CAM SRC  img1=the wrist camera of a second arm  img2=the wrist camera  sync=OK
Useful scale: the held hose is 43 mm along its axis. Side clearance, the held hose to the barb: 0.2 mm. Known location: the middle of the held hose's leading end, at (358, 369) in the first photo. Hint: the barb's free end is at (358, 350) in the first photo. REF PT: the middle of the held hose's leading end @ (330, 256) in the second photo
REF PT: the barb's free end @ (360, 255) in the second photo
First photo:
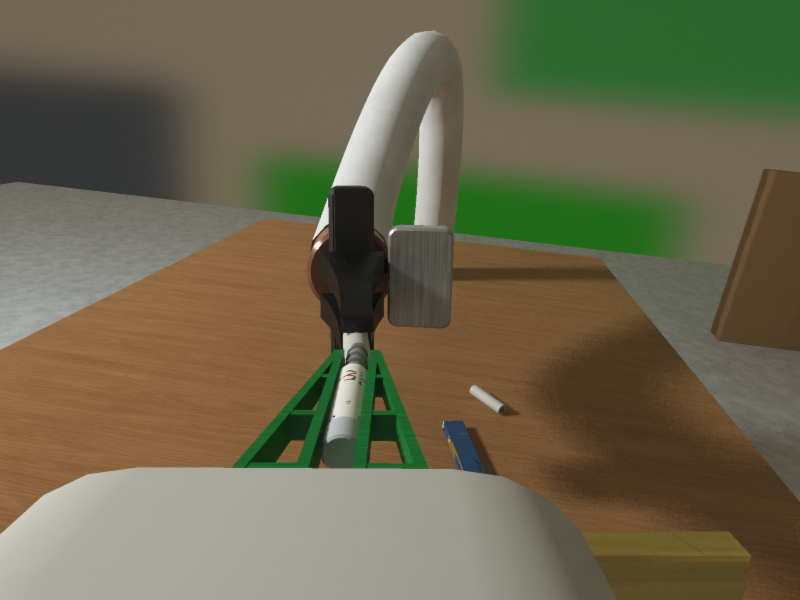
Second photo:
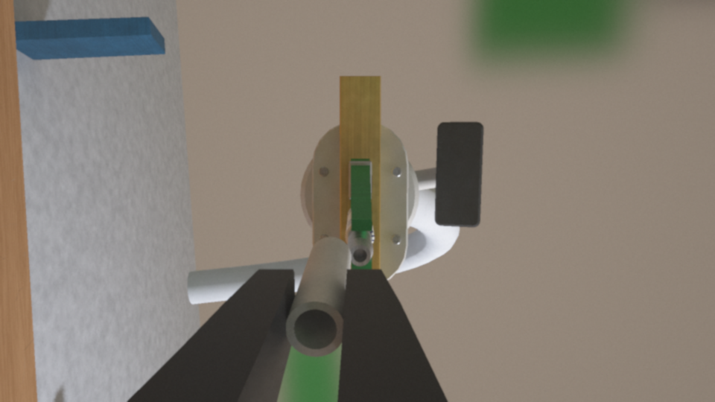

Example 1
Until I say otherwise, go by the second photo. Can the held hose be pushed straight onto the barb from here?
No. Swing the held hose's rear end 5° up in the image, pivoting on its leading end. Shift the held hose 7.8 mm right. Then slide it straight on.
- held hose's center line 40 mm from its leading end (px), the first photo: (355, 337)
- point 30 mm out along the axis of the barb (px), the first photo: (362, 326)
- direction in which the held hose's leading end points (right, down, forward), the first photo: [0.12, 0.22, -0.97]
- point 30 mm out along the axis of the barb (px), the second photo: (360, 289)
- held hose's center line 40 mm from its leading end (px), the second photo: (316, 323)
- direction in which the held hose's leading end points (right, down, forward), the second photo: [0.01, -0.20, 0.98]
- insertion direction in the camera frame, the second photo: [0.00, -0.12, 0.99]
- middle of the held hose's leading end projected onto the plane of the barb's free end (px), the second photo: (330, 255)
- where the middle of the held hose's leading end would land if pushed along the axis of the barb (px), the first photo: (358, 370)
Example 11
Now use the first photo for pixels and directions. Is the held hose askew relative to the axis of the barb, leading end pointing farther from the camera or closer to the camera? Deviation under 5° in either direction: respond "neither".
neither
